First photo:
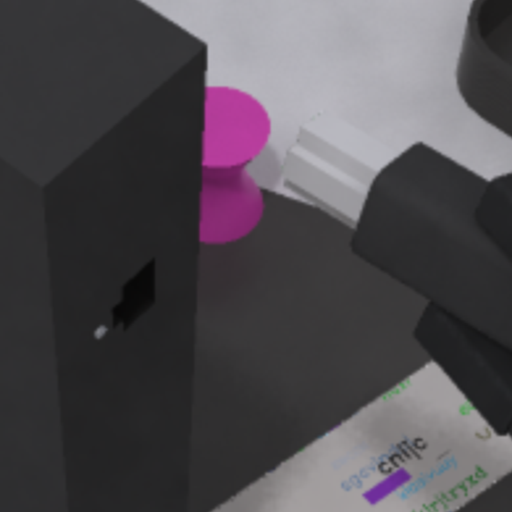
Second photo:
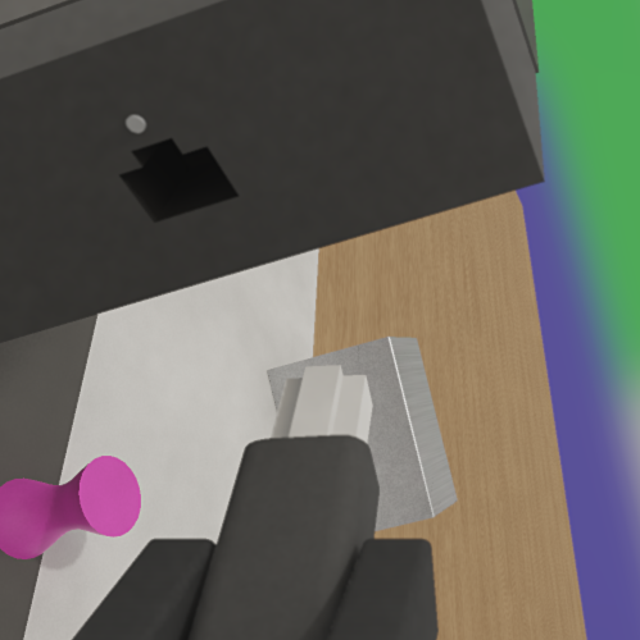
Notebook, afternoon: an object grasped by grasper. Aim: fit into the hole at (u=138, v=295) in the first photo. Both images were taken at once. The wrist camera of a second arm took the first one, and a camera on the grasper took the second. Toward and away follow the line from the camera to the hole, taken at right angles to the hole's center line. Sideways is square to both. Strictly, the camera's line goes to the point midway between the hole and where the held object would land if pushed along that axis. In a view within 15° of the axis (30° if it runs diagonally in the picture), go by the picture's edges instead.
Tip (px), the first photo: (303, 147)
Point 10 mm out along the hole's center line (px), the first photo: (190, 332)
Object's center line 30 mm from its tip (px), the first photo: (468, 246)
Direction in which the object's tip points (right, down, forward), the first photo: [-0.76, -0.52, 0.39]
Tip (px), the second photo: (330, 391)
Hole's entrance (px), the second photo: (179, 185)
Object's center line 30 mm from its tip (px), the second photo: (295, 565)
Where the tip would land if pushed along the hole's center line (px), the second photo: (332, 383)
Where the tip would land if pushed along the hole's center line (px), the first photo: (295, 142)

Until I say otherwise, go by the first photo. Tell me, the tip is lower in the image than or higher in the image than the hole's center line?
Higher

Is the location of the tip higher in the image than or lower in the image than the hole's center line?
Higher

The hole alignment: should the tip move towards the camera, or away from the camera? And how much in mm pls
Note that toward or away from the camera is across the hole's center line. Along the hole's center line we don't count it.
Towards, 17 mm

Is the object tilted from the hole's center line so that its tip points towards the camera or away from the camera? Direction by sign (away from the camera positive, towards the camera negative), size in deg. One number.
-1

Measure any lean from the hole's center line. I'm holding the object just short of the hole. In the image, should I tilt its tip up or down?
Up

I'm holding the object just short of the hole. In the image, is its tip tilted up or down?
Down

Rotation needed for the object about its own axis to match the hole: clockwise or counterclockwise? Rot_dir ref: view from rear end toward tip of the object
Counterclockwise

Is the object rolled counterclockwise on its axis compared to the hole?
No

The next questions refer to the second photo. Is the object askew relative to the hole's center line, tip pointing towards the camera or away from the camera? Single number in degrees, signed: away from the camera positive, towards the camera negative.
-1
